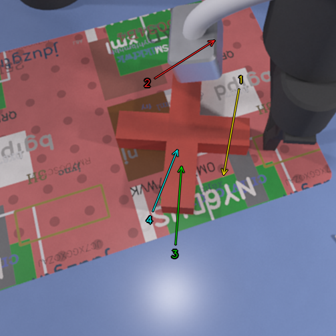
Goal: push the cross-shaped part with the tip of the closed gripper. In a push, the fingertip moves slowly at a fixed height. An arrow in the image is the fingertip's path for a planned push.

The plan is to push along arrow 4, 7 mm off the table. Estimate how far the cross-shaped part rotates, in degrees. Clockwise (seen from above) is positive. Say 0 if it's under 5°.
-8
